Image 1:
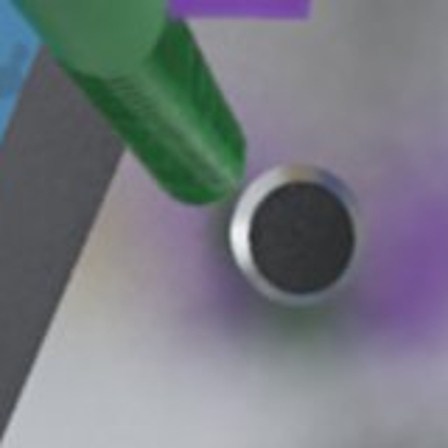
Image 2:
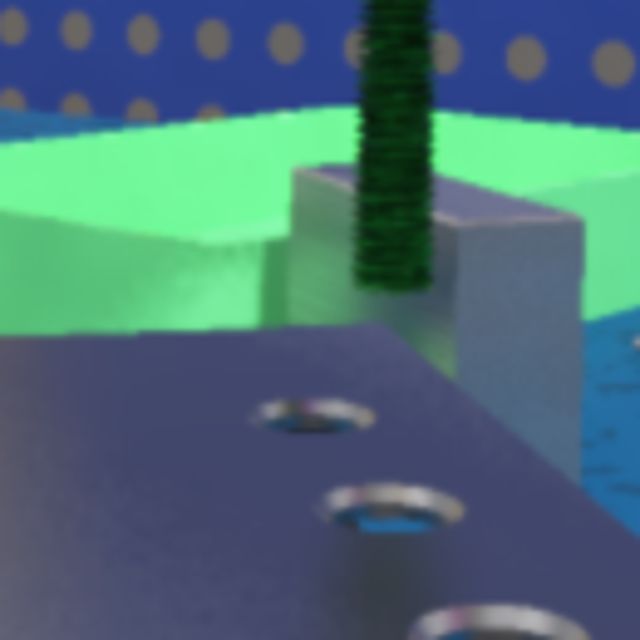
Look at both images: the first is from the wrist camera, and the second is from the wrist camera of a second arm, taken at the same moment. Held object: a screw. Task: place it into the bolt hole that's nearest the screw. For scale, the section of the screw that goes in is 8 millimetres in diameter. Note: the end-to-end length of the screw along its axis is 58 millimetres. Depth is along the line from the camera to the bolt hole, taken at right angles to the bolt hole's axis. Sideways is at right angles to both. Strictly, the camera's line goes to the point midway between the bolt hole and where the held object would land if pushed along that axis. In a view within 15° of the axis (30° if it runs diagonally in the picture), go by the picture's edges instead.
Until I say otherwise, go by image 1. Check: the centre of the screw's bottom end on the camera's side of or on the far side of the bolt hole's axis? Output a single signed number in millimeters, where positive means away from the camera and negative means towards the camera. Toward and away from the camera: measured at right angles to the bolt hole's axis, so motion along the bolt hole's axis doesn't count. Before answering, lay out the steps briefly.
Image 1: tip at (198, 155), bolt hole at (299, 235)
Image 2: tip at (391, 286), bolt hole at (311, 416)
Let g be the gap along the axis, d the offset away from image 1's camera, and s the offset to the right in image 1
s ≈ -4.0 mm
In image 1 it looks 8.4 mm out along the axis: 0.24 g + 0.97 d + 0.06 s = 8.4
In image 2 it looks 11.6 mm out along the axis: 0.97 g - 0.09 d - 0.24 s = 11.6
Solving: g = 11.5 mm, d = 6.1 mm
=> 6.1
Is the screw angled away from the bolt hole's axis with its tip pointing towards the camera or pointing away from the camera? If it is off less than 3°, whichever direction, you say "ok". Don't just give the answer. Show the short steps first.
If it were straight, the screw would be seen about 18° from end-on
It's seen about 18° from end-on
Its back end leans 18 - 18 = 0°
=> ok
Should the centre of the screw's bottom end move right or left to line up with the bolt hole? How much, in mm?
Right, 4.0 mm
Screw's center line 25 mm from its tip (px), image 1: (118, 32)
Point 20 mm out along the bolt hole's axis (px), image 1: (268, 169)
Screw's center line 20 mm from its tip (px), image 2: (396, 67)
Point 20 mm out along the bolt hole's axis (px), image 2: (315, 196)
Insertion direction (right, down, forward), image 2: [-0.02, 1.00, 0.03]
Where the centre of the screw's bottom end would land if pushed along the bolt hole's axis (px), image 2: (389, 412)
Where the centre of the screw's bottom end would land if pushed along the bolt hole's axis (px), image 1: (223, 195)
